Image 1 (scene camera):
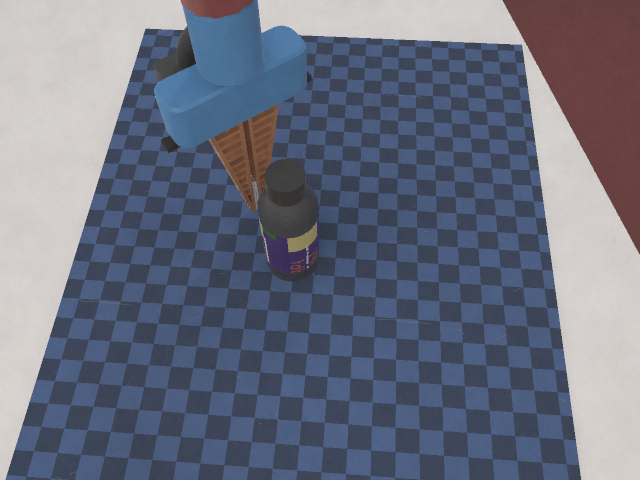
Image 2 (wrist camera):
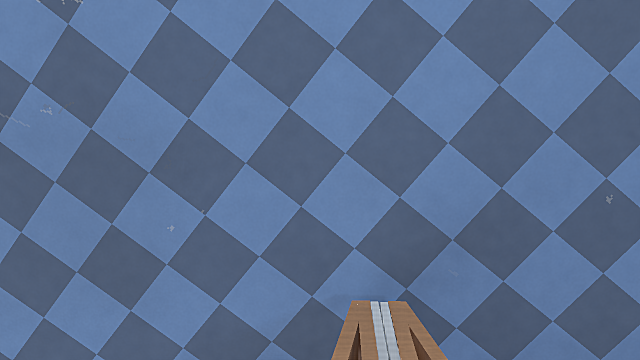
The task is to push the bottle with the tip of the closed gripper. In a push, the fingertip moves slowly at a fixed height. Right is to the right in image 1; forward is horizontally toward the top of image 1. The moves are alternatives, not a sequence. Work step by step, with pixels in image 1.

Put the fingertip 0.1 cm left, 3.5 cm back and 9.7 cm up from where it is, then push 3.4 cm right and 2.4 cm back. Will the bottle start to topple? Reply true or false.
Center of mass: (289, 226)
Path: (238, 169) to (285, 197)
The push is 10.5 cm up, and the edge of the base is 2.2 cm past the center of mass.
Tipping takes table friction over about 0.2, and most tables have more.
Answer: true

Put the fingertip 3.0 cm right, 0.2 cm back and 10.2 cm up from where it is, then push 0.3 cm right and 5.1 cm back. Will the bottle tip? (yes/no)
Center of mass: (289, 226)
Path: (284, 128) to (286, 186)
The push is 11.0 cm up, and the edge of the base is 2.2 cm past the center of mass.
Tipping takes table friction over about 0.2, and most tables have more.
Answer: yes

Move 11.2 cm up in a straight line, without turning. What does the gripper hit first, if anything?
Path of the gripper's tip: (255, 204) to (240, 117)
Height above the table: 0.8 cm to 12.0 cm
Nothing is in the way.
Answer: Nothing
